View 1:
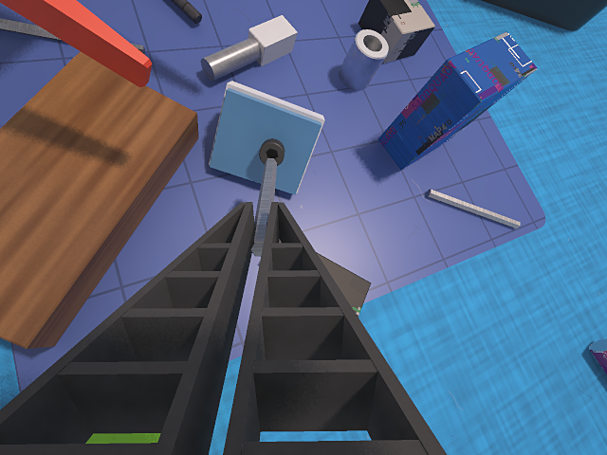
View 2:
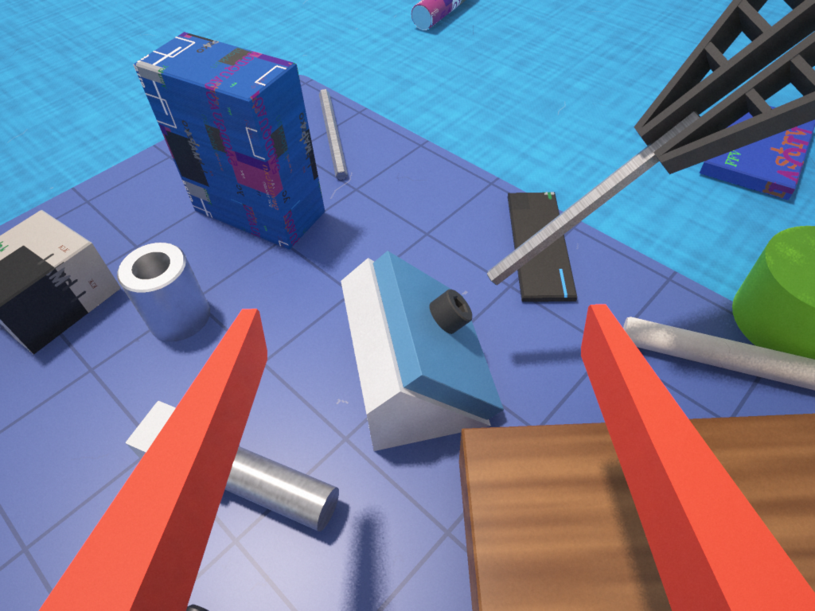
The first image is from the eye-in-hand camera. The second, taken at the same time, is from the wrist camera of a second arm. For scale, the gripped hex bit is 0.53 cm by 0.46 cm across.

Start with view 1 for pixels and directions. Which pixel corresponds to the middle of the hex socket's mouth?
(271, 155)
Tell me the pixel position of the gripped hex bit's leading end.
(270, 163)
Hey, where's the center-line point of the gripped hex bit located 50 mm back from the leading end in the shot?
(263, 219)
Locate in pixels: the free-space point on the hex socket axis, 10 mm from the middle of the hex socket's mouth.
(269, 161)
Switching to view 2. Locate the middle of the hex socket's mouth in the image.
(460, 304)
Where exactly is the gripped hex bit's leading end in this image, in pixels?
(491, 278)
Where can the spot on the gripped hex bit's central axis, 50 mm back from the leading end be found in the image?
(642, 162)
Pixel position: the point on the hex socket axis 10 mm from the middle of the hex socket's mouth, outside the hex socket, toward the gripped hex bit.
(486, 285)
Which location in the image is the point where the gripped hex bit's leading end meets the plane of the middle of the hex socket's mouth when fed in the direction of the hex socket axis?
(459, 302)
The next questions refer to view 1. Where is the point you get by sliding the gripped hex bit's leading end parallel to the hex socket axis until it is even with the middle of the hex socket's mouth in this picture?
(273, 154)
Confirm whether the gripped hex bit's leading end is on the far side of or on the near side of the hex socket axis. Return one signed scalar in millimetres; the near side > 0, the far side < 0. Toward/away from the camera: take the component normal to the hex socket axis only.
0
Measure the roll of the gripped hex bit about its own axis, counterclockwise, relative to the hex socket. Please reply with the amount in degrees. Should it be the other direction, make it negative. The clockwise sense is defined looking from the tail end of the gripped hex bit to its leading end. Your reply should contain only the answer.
20
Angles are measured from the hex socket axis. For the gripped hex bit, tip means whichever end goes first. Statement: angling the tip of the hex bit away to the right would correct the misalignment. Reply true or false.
true
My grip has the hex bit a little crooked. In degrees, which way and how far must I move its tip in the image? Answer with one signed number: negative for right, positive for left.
-2°
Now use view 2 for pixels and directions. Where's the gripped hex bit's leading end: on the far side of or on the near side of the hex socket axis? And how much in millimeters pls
0 mm
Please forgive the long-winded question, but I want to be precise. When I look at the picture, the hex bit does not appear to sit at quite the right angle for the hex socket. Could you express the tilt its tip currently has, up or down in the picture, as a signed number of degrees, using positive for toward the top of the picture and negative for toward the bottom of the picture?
-2°
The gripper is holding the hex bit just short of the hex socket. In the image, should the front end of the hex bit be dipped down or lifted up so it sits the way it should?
up
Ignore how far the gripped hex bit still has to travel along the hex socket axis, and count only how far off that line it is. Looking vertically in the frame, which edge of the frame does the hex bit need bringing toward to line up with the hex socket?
The bottom edge
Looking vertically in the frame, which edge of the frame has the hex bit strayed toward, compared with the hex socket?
The top edge
